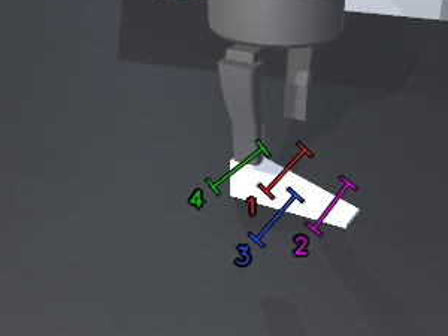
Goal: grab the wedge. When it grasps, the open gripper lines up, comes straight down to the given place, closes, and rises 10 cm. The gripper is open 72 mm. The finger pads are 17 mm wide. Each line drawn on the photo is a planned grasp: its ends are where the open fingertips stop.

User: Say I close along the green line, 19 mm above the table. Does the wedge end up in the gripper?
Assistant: Yes
